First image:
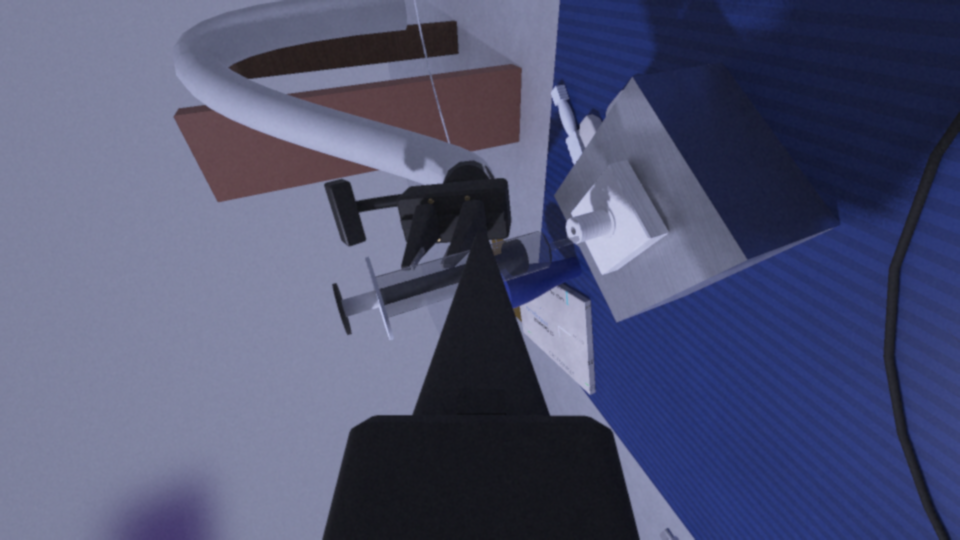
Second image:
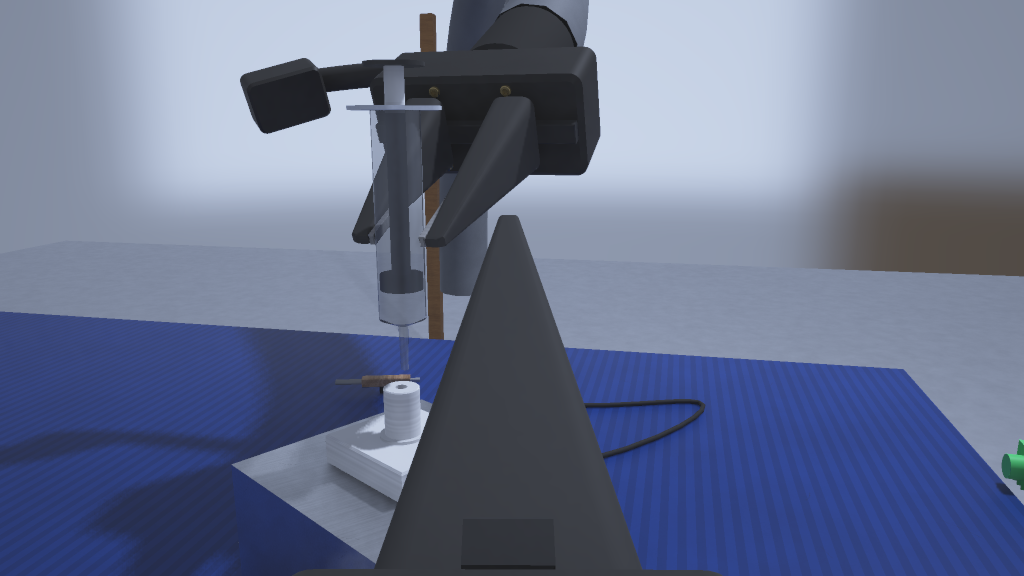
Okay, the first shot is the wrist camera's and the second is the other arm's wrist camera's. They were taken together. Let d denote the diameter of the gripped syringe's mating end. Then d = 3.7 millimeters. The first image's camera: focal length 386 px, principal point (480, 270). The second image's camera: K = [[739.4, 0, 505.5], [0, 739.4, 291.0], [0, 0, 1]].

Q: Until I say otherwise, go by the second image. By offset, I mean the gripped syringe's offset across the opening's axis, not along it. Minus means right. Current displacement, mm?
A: -1.6 mm

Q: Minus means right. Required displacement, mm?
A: 1.6 mm

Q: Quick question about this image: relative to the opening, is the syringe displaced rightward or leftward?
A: It's displaced rightward.

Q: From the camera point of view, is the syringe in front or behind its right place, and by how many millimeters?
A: Behind, 9.2 mm

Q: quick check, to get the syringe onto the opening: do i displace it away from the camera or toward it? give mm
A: toward the camera, 9.2 mm
